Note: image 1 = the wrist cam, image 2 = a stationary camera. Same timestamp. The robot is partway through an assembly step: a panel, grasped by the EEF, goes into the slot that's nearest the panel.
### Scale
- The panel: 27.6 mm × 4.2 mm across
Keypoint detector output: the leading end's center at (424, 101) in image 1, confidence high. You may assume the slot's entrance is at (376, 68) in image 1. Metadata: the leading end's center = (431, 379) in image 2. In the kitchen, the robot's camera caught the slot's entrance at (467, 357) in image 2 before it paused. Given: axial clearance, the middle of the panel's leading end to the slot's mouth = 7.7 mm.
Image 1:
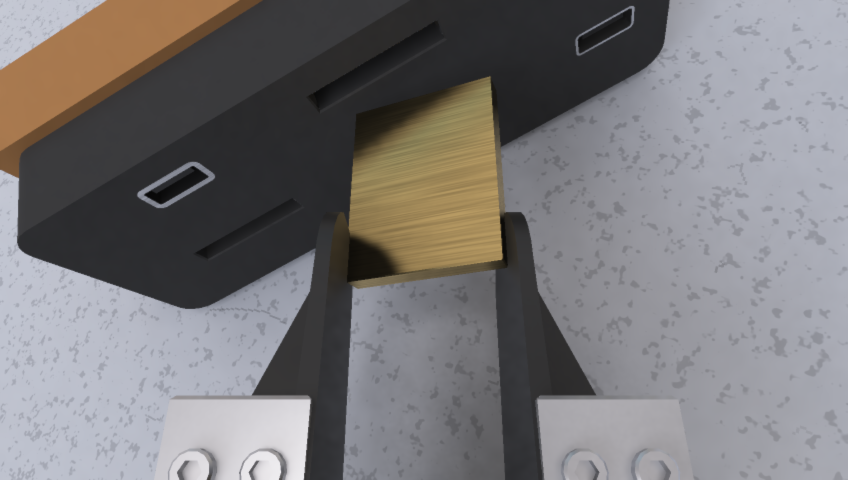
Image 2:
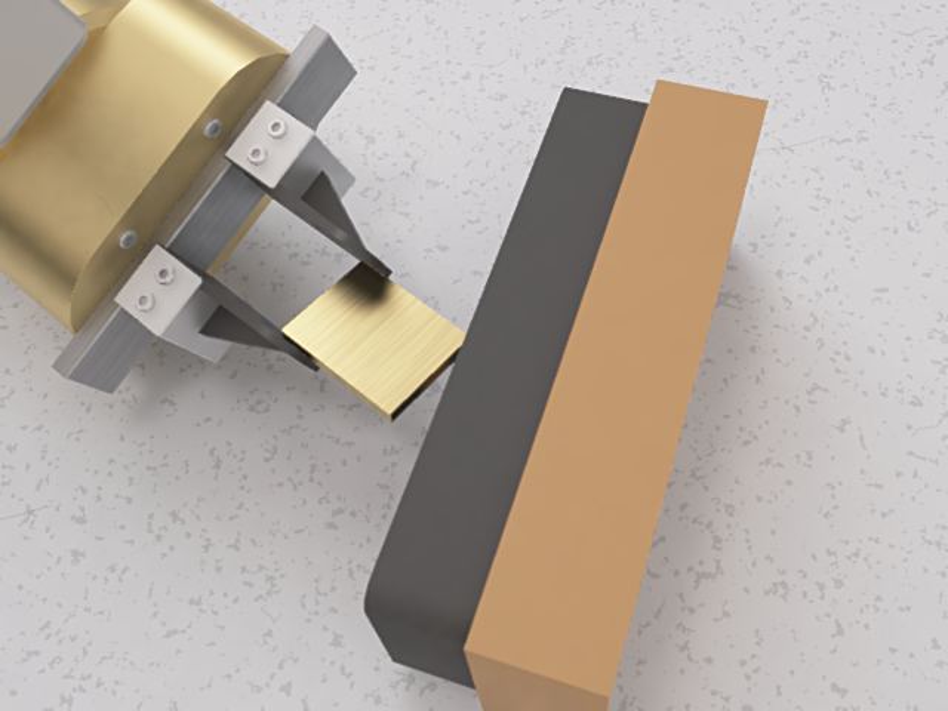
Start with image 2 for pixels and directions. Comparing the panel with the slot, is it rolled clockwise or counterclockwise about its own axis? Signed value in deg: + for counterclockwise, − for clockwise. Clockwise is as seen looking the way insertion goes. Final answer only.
3.9
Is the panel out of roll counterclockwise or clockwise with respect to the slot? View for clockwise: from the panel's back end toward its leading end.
counterclockwise
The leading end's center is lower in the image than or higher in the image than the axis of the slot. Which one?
lower
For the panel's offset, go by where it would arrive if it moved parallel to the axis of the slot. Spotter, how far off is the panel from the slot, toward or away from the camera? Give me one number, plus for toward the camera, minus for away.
-3.3 mm
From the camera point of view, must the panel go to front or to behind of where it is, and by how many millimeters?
To front, 3.3 mm
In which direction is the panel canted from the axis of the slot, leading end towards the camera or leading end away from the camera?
towards
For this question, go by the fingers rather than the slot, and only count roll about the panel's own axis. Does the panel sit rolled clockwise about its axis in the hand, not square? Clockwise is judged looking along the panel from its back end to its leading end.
no
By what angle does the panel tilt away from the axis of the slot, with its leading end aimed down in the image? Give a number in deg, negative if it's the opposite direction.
20.0
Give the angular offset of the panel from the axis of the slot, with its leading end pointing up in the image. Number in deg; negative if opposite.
-20.0
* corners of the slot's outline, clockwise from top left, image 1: (308, 97), (437, 21), (444, 39), (320, 111)
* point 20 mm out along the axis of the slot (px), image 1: (413, 142)
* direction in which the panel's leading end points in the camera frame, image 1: [0.00, -0.91, 0.41]
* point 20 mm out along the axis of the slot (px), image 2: (386, 336)
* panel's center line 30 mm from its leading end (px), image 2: (339, 310)
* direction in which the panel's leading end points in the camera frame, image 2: [0.76, 0.55, -0.35]
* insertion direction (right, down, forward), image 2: [0.94, 0.25, -0.21]
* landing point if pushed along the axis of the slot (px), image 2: (462, 388)
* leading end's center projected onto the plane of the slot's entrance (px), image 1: (410, 75)
